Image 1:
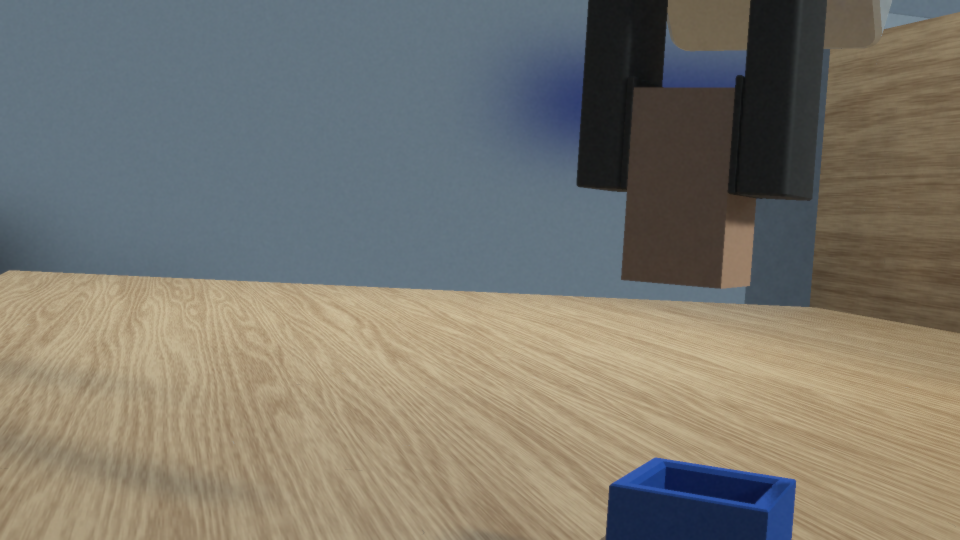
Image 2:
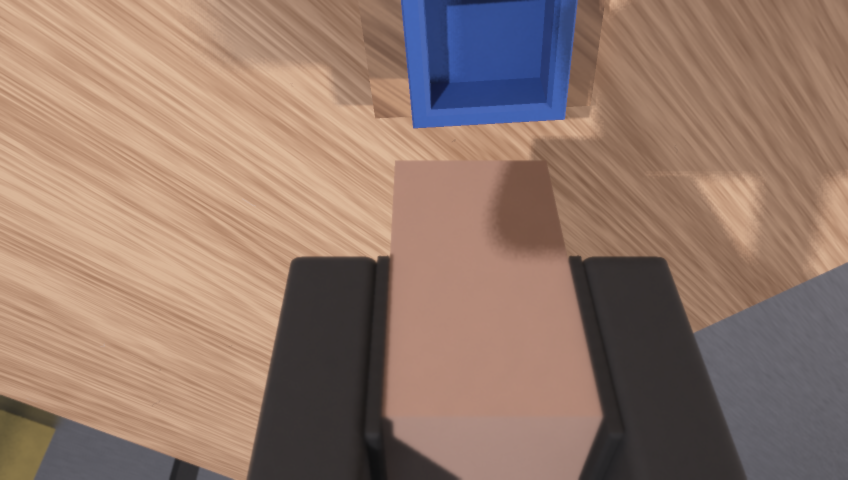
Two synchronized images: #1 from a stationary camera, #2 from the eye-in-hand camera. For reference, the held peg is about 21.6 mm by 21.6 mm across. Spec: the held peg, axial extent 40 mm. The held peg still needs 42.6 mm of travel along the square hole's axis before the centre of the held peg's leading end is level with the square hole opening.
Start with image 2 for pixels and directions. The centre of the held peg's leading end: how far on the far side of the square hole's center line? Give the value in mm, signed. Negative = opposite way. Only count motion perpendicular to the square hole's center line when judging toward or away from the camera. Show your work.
Image 2: tip at (467, 215), square hole at (489, 56)
Image 1: tip at (686, 283), square hole at (706, 481)
Let g be the gap along the axis, d the offset away from image 2's camera, and s the offset to the right in image 2
s ≈ -7.0 mm
In image 2 it looks 22.8 mm out along the axis: 0.49 g + 0.87 d + 0.05 s = 22.8
In image 1 it looks 41.2 mm out along the axis: 0.98 g - 0.22 d - 0.03 s = 41.2
Solving: g = 42.4 mm, d = 2.7 mm
Answer: 2.7

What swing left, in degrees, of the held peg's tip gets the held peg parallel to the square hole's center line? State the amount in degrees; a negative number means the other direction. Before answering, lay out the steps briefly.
Tip at (467, 215)
30 mm back along its center line: (478, 384)
If it were straight, that would be at (480, 384)
The difference has a component of 1.2 px left
At about 8.26 px/mm, that's 1.2 / 8.26 = 0.1 mm
Its back end leans asin(0.1 / 30) = 0° that way
Answer: 0

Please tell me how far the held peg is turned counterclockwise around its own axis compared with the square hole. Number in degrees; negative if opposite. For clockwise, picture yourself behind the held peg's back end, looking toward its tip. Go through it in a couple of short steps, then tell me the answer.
Across its tip, its midline runs from (397, 215) to (536, 215)
Matched to the square hole, that would run from (397, 219) to (537, 212)
So it's rolled about 4° clockwise
Answer: -4

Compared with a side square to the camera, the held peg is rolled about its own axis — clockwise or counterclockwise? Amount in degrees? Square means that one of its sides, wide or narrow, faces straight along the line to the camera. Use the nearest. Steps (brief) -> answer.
Across its tip, its midline runs from (397, 215) to (536, 215)
Square to the camera, that would run from (397, 220) to (537, 210)
So it's rolled about 6° clockwise
Answer: 6° clockwise
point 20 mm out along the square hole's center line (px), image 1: (713, 389)
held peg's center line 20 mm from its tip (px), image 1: (693, 189)
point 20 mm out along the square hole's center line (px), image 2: (497, 113)
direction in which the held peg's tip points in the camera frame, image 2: [0.00, -0.71, 0.71]
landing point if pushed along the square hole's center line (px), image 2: (455, 72)
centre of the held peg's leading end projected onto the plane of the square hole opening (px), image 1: (671, 479)

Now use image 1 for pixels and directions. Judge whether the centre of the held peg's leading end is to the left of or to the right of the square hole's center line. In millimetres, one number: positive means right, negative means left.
-7.2

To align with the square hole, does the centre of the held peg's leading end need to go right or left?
right
